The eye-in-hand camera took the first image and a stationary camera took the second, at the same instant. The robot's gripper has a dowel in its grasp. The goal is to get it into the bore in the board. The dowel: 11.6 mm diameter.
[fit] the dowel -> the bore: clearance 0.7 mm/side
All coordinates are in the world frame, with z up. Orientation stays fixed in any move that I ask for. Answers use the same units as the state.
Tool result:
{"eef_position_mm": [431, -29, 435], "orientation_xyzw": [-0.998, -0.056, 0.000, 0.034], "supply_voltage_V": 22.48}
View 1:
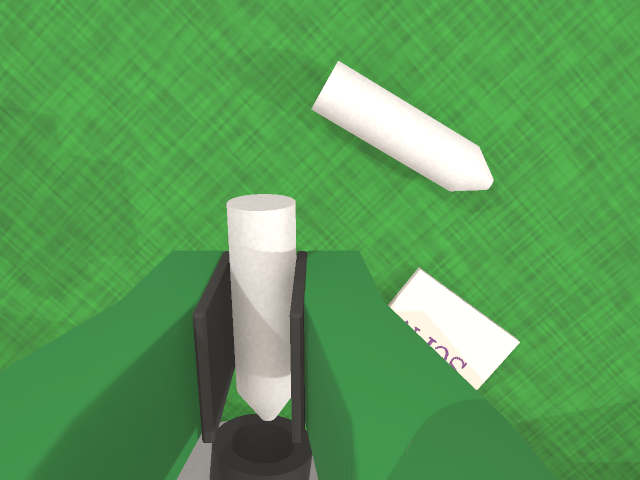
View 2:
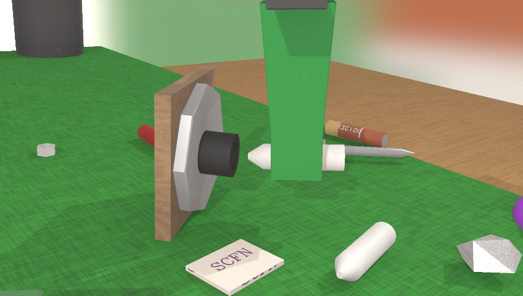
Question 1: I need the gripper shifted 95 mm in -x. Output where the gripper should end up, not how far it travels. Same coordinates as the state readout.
[336, -29, 435]
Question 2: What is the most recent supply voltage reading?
22.48 V
